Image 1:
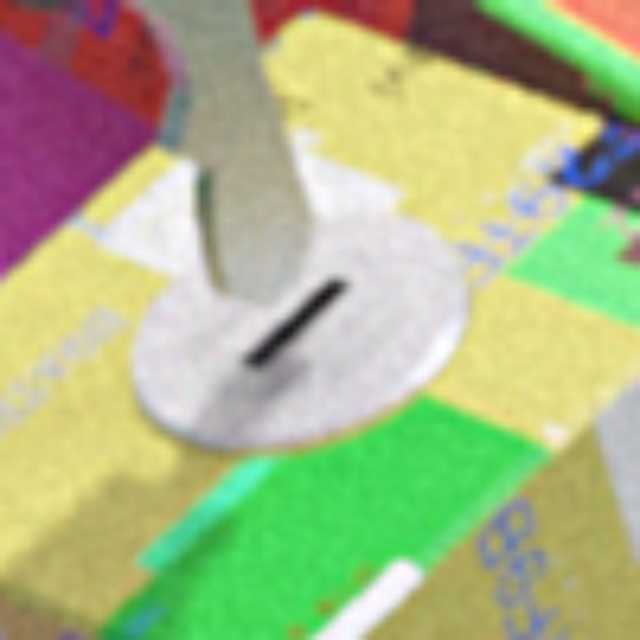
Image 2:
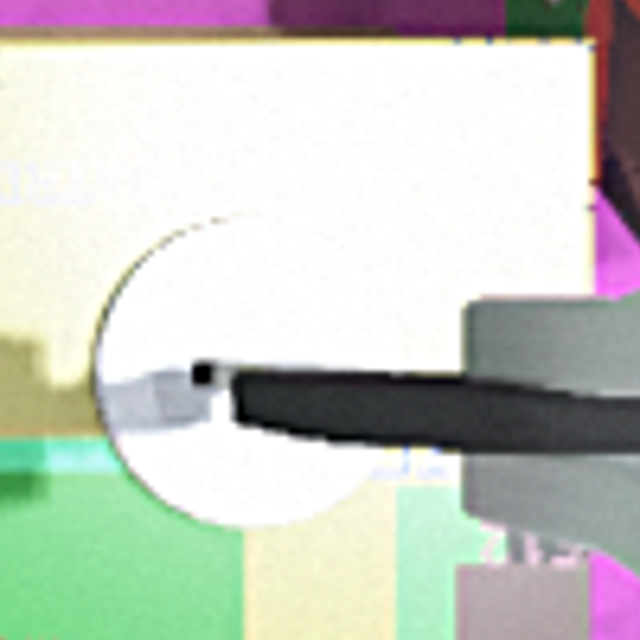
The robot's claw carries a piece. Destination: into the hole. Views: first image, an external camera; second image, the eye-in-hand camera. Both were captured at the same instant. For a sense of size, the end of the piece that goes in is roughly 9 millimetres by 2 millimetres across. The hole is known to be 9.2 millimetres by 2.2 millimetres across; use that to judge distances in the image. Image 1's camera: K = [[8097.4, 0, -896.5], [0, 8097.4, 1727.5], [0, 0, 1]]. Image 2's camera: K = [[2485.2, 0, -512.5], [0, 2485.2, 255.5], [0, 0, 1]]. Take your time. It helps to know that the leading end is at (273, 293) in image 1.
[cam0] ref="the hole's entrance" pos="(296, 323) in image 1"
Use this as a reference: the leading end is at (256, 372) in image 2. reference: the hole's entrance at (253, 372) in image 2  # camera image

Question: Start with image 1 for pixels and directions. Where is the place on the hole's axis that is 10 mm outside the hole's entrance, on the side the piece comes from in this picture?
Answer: (257, 208)

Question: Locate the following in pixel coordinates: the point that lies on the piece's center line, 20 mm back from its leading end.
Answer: (194, 59)

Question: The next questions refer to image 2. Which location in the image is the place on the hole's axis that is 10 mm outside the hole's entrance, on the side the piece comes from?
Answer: (299, 378)

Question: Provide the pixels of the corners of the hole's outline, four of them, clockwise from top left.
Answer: (190, 357), (316, 356), (316, 387), (190, 387)

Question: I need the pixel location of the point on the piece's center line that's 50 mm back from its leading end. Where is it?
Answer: (560, 413)

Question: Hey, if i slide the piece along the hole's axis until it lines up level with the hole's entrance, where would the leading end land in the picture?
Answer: (242, 370)

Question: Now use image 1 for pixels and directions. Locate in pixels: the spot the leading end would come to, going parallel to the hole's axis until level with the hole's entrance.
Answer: (286, 330)

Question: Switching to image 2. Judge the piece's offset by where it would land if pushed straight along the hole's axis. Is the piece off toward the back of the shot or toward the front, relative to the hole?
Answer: Toward the front

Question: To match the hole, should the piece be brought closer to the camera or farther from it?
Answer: Farther

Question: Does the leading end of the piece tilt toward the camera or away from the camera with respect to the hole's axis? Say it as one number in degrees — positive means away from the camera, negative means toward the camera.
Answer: 0

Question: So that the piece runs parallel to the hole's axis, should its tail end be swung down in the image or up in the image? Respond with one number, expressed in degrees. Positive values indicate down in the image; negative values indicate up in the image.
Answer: 0

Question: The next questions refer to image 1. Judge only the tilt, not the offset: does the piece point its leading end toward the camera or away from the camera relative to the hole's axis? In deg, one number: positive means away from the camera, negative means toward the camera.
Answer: 0

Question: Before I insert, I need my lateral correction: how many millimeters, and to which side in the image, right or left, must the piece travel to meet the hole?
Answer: 0.8 mm, right

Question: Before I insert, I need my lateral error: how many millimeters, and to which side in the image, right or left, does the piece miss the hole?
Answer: 0.8 mm, left
